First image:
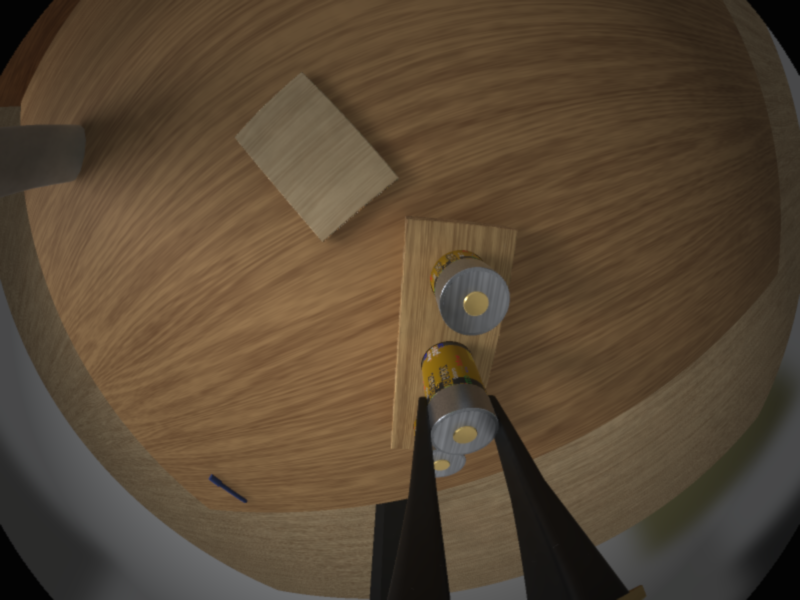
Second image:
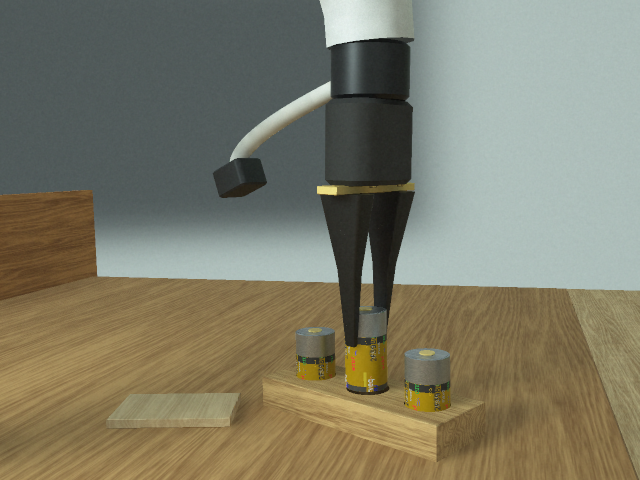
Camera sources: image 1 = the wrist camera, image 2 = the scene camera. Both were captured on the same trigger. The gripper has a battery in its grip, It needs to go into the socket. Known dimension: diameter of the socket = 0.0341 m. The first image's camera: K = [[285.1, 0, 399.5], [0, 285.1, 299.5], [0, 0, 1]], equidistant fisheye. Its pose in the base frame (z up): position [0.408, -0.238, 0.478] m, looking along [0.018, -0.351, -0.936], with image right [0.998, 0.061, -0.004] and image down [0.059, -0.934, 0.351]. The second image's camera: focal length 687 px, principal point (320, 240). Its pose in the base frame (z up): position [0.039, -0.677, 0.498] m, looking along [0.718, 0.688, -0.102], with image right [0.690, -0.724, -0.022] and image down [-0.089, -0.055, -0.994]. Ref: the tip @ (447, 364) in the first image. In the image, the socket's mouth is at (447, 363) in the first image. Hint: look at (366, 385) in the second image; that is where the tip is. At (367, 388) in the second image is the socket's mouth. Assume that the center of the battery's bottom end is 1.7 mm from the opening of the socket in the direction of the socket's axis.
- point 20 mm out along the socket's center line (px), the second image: (367, 363)
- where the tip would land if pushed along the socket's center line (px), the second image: (366, 387)
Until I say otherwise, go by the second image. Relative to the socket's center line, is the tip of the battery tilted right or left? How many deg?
0°
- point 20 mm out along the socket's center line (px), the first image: (451, 382)
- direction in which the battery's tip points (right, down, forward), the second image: [0.02, 0.99, 0.10]
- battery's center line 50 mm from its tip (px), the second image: (365, 323)
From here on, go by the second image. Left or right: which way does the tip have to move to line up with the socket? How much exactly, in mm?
right, 1.0 mm
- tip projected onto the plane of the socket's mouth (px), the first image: (447, 362)
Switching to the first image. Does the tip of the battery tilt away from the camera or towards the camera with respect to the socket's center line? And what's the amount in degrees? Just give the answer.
0°
